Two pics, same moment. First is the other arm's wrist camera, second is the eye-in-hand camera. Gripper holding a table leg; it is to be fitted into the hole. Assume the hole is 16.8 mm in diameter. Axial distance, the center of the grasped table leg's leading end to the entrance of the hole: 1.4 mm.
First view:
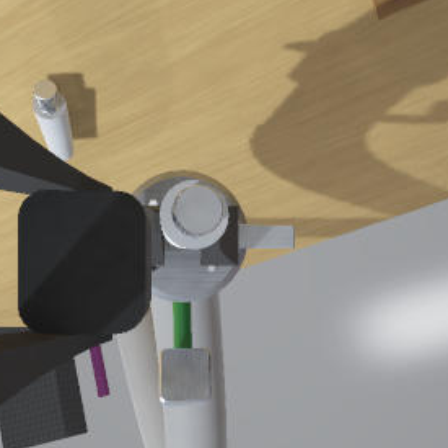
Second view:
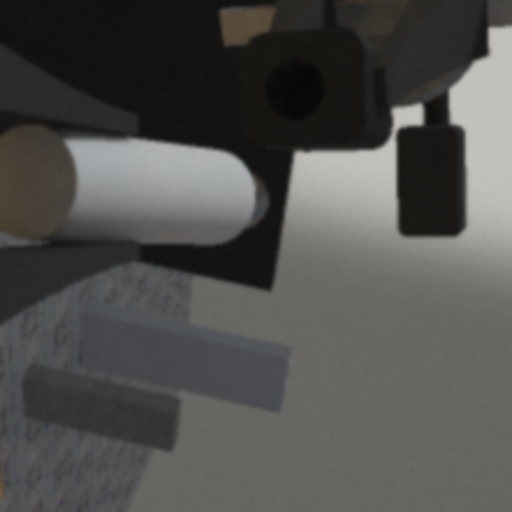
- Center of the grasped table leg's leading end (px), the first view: [198, 209]
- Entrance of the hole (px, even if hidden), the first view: [101, 257]
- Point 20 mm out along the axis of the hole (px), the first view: [108, 259]
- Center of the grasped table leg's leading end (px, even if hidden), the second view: [242, 199]
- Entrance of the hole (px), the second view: [294, 89]
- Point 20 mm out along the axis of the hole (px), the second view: [268, 79]
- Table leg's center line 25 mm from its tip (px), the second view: [201, 196]
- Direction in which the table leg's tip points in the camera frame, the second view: [0.33, 0.02, 0.94]
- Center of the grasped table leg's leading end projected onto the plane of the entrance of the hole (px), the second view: [244, 199]
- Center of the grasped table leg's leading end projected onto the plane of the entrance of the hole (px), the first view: [198, 209]
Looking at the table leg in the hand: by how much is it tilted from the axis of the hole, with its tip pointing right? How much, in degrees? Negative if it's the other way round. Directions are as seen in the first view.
2
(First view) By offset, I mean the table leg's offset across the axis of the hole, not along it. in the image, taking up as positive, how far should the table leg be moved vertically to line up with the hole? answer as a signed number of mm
-15 mm
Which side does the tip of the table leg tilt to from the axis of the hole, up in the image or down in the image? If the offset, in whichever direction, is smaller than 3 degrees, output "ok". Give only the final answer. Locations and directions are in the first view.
ok
